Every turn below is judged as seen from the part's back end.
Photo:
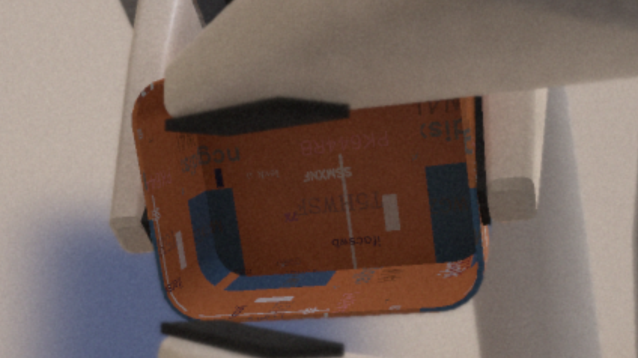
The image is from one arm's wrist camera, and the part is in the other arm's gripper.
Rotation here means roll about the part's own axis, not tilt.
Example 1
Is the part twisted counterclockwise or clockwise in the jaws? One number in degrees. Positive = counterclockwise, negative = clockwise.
0
